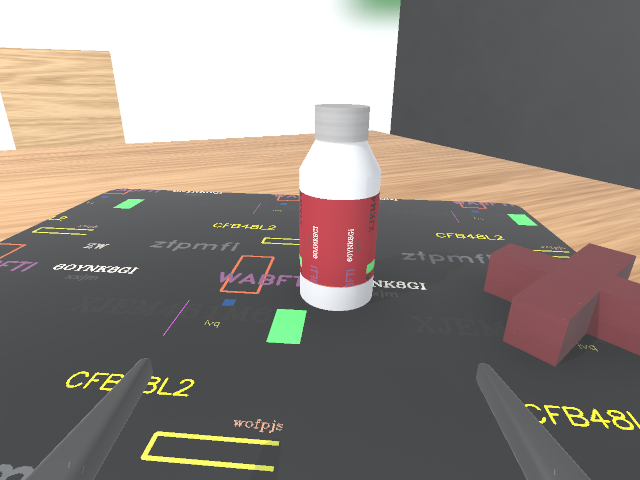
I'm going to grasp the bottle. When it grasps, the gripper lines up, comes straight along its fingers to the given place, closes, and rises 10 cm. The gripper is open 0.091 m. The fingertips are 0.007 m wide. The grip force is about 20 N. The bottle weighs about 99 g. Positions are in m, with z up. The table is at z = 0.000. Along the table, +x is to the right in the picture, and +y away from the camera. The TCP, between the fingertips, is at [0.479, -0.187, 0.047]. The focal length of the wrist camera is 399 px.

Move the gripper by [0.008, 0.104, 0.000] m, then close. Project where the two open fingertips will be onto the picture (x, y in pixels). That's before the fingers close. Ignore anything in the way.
[244, 229] and [419, 232]

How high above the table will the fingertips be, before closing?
0.048 m

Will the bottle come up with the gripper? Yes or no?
No
